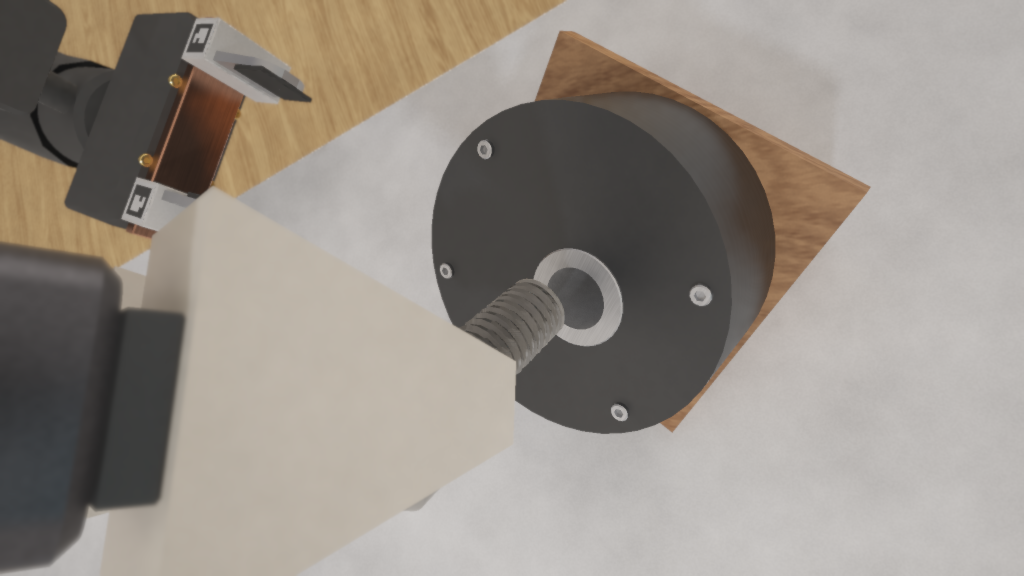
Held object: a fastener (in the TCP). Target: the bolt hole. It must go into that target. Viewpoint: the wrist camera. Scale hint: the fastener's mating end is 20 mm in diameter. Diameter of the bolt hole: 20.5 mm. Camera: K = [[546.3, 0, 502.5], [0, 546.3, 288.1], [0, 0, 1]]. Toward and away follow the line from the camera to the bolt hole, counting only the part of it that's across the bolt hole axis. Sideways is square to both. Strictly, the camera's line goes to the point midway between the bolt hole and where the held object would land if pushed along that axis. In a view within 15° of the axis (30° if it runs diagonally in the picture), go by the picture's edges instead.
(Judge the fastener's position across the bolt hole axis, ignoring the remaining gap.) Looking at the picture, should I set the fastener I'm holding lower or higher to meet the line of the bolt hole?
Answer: lower
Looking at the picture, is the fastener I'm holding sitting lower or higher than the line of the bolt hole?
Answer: higher
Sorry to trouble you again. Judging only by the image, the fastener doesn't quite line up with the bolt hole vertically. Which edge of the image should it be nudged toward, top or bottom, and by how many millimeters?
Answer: Bottom, 3.9 mm
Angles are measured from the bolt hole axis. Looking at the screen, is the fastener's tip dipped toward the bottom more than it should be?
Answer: No
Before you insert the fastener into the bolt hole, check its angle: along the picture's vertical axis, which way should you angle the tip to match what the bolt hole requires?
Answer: Down
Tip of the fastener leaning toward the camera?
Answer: Yes
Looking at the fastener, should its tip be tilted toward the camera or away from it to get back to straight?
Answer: away
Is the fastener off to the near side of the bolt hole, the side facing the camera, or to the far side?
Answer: far
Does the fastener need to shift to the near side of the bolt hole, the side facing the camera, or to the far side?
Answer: near
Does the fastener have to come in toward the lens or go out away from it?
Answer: in
